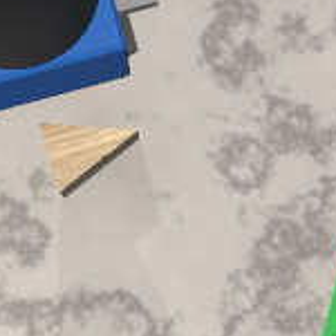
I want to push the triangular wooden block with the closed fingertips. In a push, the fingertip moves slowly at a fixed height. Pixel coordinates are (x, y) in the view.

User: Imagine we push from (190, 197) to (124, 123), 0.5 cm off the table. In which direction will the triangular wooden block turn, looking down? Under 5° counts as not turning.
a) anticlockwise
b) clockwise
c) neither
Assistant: a
